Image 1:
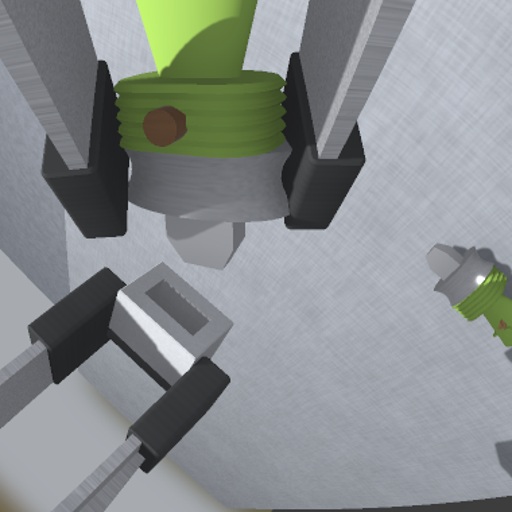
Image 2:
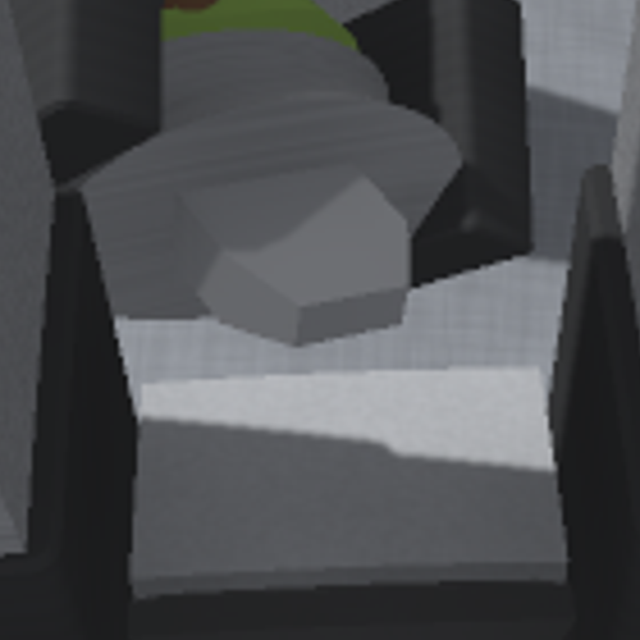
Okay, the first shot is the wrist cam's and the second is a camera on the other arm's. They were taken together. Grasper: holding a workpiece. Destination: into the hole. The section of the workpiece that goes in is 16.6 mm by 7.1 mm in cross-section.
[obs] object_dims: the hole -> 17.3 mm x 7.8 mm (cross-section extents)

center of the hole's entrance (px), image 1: (177, 306)
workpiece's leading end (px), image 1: (206, 262)
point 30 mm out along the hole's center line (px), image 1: (214, 226)
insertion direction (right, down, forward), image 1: [-0.30, 0.56, 0.77]
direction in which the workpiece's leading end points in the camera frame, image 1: [0.04, 0.80, 0.60]
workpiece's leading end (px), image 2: (352, 316)
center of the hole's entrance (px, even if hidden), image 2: (344, 453)
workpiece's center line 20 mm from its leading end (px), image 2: (245, 191)
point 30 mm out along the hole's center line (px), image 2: (333, 202)
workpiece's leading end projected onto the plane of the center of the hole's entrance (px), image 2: (360, 473)
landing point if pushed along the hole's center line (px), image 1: (186, 304)
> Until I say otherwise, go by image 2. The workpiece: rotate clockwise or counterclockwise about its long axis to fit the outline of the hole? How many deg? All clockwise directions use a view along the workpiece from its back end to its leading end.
10° clockwise
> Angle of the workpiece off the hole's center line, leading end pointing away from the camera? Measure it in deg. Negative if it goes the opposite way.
-1
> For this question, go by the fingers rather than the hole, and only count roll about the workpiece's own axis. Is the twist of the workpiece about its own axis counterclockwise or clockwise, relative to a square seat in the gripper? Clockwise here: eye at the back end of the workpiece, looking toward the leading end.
clockwise
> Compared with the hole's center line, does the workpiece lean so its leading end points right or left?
right
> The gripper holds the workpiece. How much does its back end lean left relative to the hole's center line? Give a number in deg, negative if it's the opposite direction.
26
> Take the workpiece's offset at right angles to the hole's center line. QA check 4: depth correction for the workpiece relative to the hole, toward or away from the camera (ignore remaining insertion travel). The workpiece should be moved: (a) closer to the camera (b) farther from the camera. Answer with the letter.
a
